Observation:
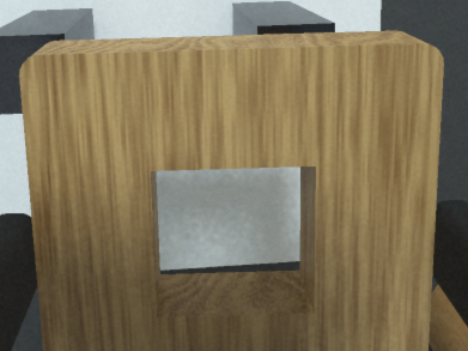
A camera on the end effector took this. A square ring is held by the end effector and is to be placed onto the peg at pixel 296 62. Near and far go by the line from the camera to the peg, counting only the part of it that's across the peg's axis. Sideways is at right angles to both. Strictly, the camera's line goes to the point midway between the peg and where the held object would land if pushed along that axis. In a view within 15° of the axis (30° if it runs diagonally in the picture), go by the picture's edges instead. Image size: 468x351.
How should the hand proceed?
Swing the square ring's rear end 3.1 deg to the right, pivoting on its leading end. Shift the square ring 25 mm to the right and 5 mm nearer to the camera. Then slide it straight on.
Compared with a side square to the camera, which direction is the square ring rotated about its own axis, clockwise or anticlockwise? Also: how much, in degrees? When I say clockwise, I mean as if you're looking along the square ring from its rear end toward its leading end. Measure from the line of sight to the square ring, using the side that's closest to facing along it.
Clockwise, 7.0 deg
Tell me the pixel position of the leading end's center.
[229, 208]
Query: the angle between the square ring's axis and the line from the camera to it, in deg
34.8 deg
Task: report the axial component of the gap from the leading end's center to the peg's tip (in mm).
28 mm
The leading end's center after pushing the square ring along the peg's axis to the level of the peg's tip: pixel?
[211, 132]
